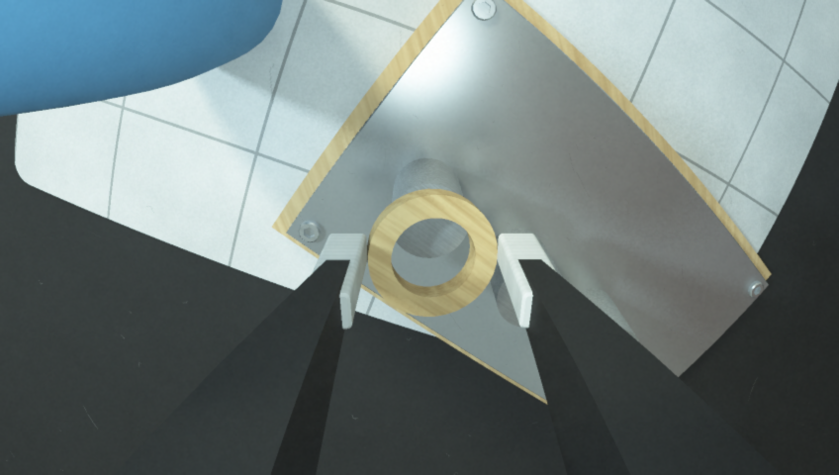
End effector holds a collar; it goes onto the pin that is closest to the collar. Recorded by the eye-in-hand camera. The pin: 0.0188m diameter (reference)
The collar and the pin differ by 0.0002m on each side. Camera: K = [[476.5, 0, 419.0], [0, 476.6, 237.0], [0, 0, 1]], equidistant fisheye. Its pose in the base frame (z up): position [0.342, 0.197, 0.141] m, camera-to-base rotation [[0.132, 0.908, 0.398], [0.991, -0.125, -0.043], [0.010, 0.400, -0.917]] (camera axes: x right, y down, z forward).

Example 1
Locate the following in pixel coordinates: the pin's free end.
(429, 222)
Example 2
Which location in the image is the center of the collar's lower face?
(430, 249)
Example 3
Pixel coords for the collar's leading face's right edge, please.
(490, 241)
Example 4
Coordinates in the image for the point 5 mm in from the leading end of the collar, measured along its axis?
(433, 257)
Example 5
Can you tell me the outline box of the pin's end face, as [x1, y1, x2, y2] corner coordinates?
[389, 183, 469, 258]
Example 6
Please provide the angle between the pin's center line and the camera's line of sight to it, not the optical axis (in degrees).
22 degrees
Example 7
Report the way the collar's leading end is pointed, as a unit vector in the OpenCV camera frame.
[-0.13, -0.34, 0.93]
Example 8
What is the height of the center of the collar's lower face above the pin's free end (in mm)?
2.1 mm
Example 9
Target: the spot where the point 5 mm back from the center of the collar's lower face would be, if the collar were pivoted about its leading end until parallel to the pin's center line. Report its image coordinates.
(430, 258)
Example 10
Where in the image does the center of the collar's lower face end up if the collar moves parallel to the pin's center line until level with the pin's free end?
(429, 245)
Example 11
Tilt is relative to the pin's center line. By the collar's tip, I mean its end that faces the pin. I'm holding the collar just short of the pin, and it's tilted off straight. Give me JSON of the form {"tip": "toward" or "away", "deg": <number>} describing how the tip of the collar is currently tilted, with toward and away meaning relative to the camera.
{"tip": "away", "deg": 3}
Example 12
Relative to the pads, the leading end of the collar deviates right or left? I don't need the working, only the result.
left
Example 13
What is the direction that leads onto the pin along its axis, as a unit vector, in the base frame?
[0.00, 0.00, -1.00]
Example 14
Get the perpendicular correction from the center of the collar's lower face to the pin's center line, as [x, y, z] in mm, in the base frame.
[-6.1, 0.6, 0.0]
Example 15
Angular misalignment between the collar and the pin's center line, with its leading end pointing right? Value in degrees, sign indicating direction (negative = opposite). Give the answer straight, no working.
-7
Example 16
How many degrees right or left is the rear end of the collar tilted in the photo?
7° right.
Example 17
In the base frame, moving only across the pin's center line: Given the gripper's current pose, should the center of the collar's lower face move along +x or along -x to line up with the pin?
-x
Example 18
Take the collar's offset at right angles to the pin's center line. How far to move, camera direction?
6.1 mm toward the camera.
